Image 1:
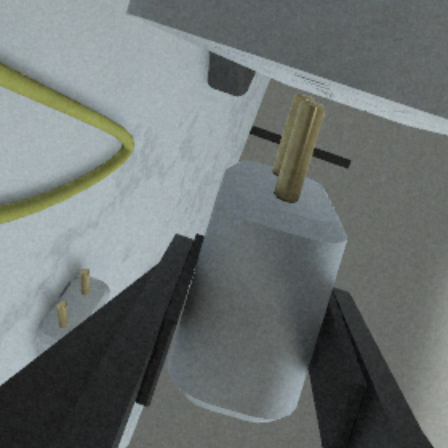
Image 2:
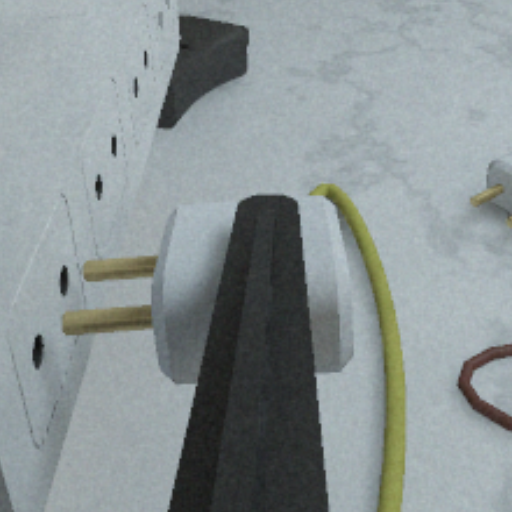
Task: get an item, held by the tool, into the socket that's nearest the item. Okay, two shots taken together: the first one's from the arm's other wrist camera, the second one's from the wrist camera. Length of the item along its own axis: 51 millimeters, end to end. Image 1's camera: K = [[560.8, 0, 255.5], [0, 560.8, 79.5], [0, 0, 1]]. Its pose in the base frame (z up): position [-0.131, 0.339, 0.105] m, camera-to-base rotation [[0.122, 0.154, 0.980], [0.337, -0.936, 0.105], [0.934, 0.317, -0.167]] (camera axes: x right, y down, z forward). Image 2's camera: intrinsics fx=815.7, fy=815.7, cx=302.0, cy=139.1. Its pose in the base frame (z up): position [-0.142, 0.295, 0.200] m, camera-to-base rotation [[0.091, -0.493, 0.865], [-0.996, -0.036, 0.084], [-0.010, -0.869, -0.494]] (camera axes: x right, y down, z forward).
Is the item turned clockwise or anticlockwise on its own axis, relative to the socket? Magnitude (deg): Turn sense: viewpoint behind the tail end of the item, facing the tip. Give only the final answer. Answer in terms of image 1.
10° clockwise
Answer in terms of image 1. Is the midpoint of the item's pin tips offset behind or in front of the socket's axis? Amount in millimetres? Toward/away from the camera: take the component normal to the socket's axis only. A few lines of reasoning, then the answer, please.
Image 1: tip at (309, 98), socket at (314, 83)
Image 2: tip at (74, 296), socket at (51, 314)
Let g be the gap along the axis, d the offset away from image 1's camera, and s the offset to the right in image 1
s ≈ 0.0 mm
In image 1 it looks 3.1 mm out along the axis: 1.0 g + 0.03 d = 3.1
In image 2 it looks -3.3 mm across the axis (down is positive): -0.61 d - 0.79 s = -3.3
Solving: g = 2.9 mm, d = 5.4 mm
So: 5.4 mm behind
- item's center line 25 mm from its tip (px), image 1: (271, 226)
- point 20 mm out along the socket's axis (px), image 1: (278, 190)
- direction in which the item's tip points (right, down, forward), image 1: [0.28, -0.96, -0.04]
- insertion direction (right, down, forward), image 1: [0.32, -0.95, 0.00]
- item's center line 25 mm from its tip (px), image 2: (206, 286)
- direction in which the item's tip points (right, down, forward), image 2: [-1.00, 0.07, -0.03]
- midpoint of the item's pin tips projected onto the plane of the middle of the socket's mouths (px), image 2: (59, 296)
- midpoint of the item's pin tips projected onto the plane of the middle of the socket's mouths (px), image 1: (314, 83)
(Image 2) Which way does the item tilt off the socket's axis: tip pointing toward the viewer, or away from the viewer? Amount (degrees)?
1° toward
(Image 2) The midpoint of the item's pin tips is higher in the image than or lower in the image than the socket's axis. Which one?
higher
